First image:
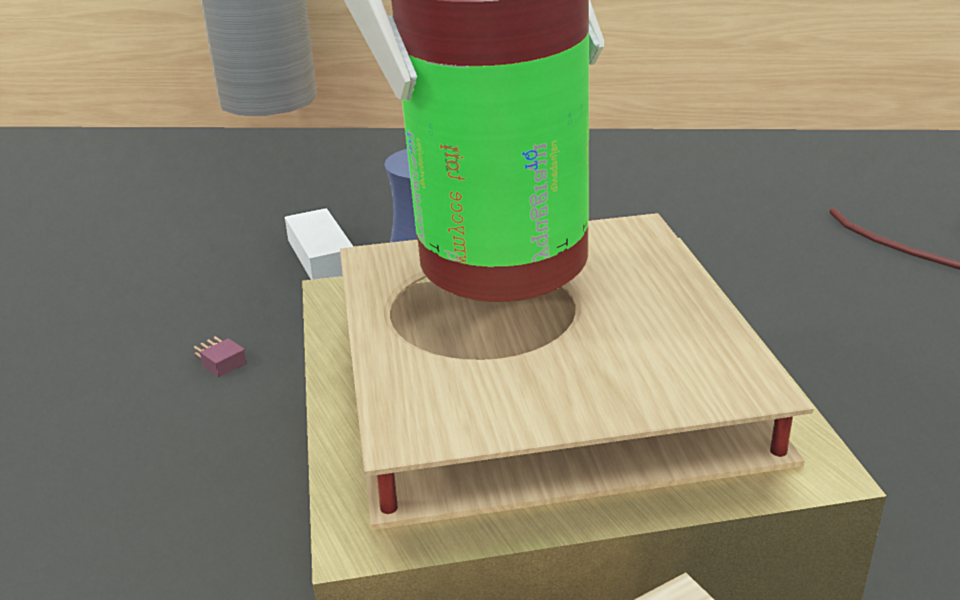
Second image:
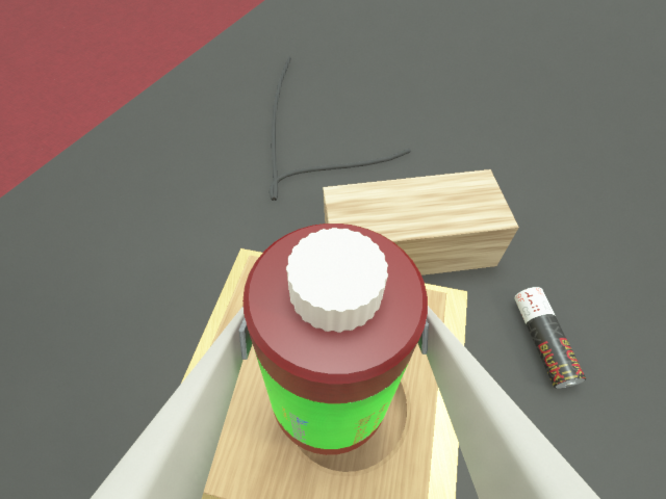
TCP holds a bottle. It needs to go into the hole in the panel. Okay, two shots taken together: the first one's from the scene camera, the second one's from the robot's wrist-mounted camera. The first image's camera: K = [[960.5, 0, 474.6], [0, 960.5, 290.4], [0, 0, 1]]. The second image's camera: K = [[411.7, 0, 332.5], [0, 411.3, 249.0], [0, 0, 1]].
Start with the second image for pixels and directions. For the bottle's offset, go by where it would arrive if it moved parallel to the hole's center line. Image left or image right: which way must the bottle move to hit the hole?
Image right
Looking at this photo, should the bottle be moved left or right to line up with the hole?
It should be moved right.
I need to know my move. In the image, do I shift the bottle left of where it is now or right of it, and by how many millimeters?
Right of it, 8.0 mm
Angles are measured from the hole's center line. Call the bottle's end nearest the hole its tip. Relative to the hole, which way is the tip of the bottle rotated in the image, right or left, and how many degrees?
Left, 2.6 degrees
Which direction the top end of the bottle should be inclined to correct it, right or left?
It should be inclined to the left.
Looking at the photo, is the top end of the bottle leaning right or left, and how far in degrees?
Right, 2.6°
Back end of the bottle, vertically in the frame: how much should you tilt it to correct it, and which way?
2.3°, down
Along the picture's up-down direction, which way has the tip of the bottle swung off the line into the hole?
Downward
